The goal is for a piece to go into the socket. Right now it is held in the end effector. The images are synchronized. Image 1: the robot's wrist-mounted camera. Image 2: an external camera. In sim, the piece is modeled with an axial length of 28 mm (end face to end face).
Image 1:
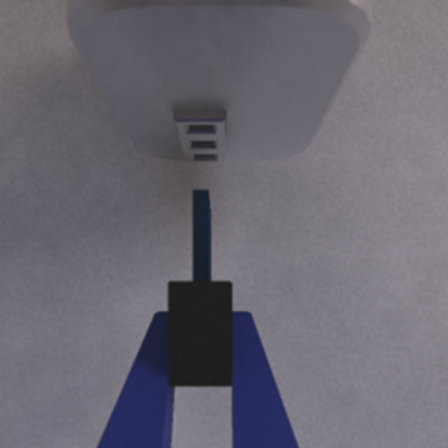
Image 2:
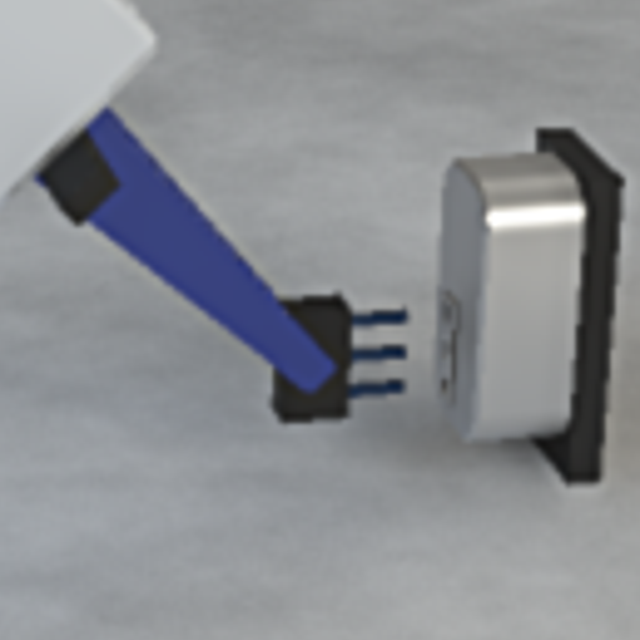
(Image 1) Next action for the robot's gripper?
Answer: It's lined up and straight, so guide it straight in.
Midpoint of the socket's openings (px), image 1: [202, 144]
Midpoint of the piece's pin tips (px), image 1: [202, 201]
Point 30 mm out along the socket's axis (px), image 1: [203, 336]
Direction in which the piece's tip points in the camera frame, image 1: [0.00, -0.99, -0.10]
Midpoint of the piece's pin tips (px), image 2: [405, 351]
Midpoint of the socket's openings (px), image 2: [444, 348]
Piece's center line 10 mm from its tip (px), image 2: [359, 355]
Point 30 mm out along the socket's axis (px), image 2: [307, 360]
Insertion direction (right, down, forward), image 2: [0.98, -0.11, 0.16]
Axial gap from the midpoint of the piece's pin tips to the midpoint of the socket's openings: 8.7 mm
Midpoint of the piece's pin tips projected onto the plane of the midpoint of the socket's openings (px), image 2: [444, 347]
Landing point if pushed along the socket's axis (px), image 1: [202, 144]
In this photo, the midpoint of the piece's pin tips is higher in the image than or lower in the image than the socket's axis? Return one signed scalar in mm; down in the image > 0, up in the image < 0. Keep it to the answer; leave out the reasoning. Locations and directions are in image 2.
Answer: -0.2
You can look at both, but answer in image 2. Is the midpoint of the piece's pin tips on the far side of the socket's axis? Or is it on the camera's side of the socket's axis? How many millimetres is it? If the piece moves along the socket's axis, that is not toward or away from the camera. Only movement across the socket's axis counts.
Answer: 0.1 mm to the camera's side
